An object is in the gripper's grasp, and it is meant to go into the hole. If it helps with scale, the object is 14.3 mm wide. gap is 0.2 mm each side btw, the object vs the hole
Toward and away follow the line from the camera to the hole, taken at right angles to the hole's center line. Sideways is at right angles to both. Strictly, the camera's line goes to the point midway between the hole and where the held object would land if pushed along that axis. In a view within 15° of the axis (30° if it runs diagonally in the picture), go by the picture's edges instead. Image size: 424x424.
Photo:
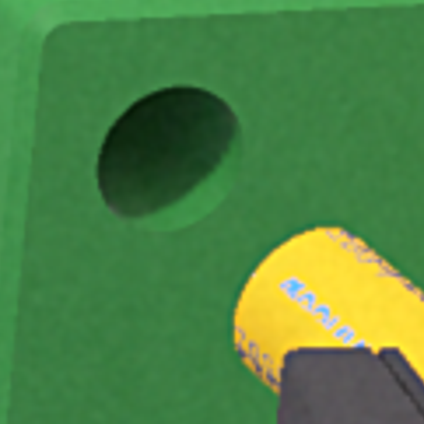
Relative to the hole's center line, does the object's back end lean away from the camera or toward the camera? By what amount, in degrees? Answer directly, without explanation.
away, 13°

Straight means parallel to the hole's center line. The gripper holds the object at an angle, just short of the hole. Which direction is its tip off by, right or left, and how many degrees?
Left, 4 degrees

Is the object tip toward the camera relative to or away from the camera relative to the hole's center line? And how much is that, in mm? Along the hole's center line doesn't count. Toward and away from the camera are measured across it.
toward, 0.1 mm
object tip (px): (301, 300)
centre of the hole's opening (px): (170, 159)
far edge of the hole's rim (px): (215, 208)
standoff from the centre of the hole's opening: 30.8 mm
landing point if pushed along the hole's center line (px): (170, 157)
